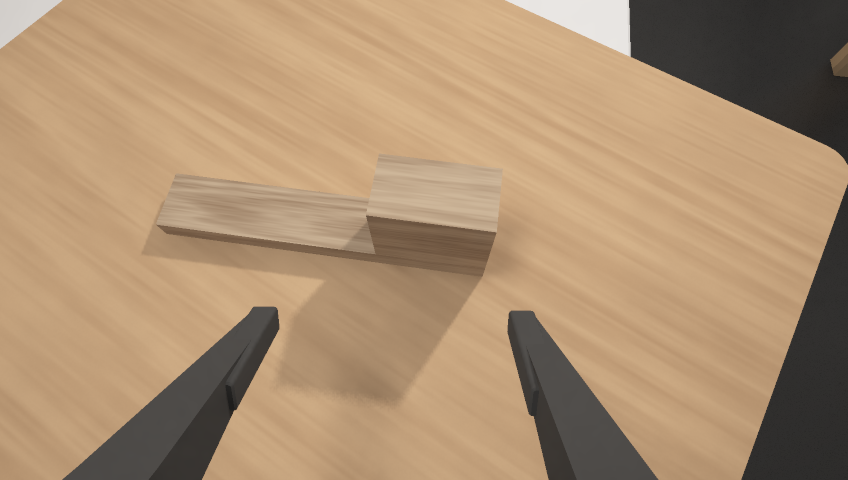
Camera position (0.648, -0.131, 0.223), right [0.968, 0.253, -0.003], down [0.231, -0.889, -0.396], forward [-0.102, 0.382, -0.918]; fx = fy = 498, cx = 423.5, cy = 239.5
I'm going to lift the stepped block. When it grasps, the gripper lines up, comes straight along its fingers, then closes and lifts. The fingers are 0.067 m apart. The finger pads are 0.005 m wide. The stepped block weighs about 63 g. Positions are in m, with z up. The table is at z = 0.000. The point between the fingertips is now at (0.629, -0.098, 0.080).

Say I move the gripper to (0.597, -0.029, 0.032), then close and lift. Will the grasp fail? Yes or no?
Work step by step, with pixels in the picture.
Open fingertips: (296, 177) and (447, 179)
Their height above the table: 0.032 m
Way in: a finger hits the stepped block at (466, 208).
Answer: Yes
